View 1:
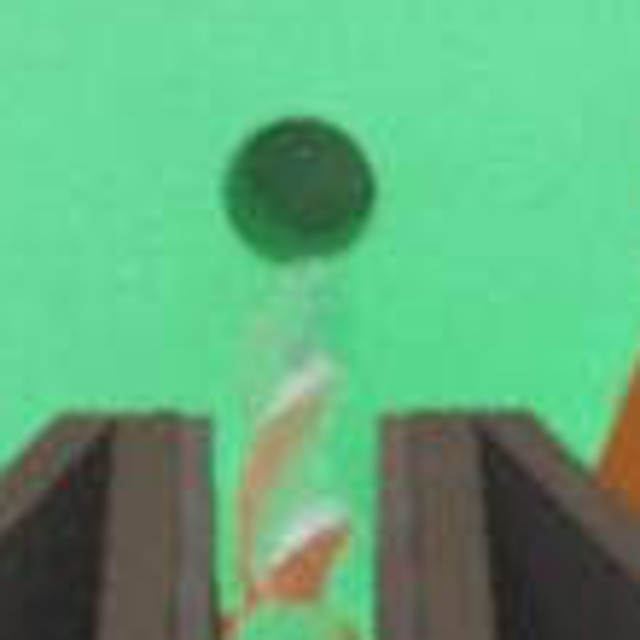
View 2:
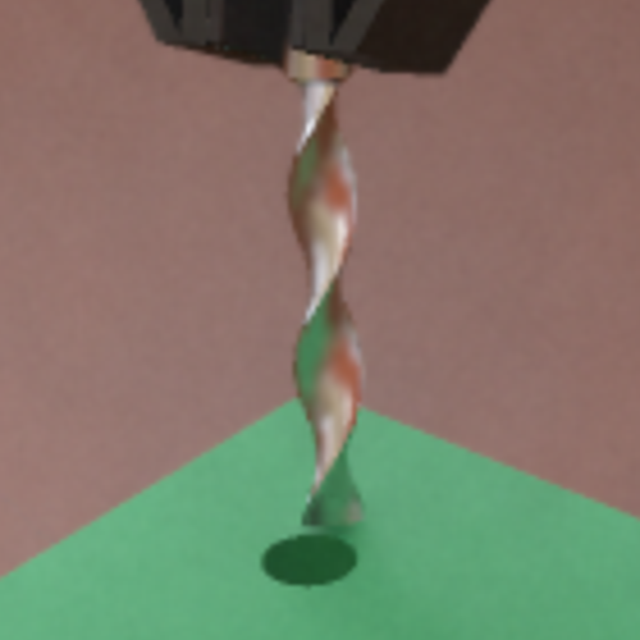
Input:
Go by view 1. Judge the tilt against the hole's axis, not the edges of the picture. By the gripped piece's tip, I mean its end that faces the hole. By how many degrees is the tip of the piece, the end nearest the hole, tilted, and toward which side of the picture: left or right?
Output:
3° to the left
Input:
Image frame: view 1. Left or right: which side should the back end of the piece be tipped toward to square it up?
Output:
Left
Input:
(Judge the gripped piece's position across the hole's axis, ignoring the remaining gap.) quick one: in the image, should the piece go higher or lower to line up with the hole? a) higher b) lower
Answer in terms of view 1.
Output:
a
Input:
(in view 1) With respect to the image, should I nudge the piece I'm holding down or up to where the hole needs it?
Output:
up
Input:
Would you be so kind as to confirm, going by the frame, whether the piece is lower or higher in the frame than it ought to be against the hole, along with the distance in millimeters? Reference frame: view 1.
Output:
Lower, 4.2 mm
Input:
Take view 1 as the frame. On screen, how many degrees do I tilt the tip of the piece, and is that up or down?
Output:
15°, down
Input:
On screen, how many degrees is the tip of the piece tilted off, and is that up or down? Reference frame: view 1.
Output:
15°, up
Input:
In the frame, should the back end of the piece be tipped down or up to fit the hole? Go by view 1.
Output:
up
